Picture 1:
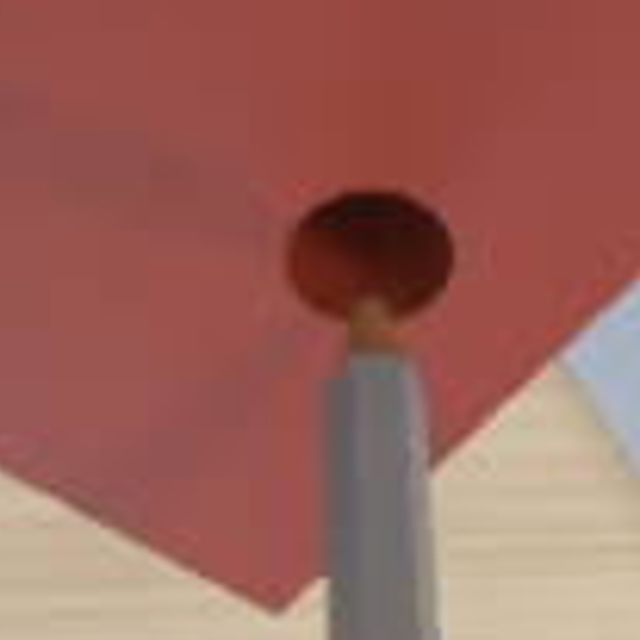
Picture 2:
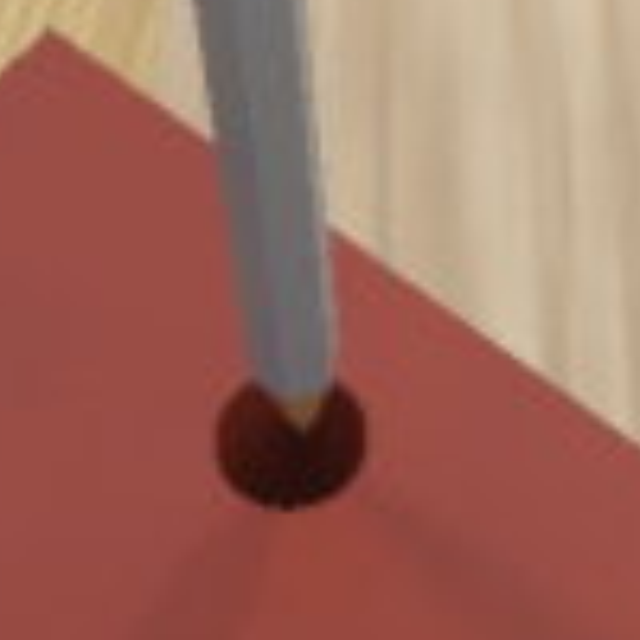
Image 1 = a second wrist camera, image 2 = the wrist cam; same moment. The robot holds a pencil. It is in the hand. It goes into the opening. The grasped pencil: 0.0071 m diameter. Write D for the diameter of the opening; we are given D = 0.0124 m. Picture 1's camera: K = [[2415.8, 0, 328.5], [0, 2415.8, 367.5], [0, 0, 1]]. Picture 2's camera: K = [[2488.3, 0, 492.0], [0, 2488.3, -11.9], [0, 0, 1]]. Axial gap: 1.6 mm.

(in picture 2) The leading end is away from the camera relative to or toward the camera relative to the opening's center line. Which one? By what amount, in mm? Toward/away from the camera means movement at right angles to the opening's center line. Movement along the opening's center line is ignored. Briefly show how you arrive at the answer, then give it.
Picture 2: leading end at (303, 430), opening at (290, 438)
Picture 1: leading end at (368, 284), opening at (369, 259)
Let g be the gap along the axis, d the offset away from picture 2's camera, and s the offset to the right in picture 2
s ≈ 1.1 mm
In picture 2 it looks 0.4 mm out along the axis: 0.44 g + 0.9 d - 0.01 s = 0.4
In picture 1 it looks 1.8 mm out along the axis: 0.6 g - 0.1 d + 0.79 s = 1.8
Solving: g = 1.5 mm, d = -0.3 mm
Answer: toward, 0.3 mm

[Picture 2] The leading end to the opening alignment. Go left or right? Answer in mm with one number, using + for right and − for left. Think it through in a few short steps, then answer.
Leading end at (303, 430), opening at (290, 438)
Gap along the axis ≈ 1.6 mm
Pushed straight in, it lands at (304, 439)
Its miss has a component of 13.3 px right
Scale that way ≈ 12.61 px/mm
Offset = 13.3 / 12.61 = 1.1 mm
Answer: -1.1
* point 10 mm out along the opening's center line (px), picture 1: (372, 346)
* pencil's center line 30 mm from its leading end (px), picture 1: (380, 576)
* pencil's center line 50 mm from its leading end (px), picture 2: (260, 76)
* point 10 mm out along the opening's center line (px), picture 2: (283, 380)
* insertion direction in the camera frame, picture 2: [-0.01, 0.59, 0.81]
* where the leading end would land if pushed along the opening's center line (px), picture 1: (367, 271)

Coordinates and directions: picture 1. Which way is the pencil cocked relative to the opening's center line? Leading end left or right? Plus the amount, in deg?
0 degrees
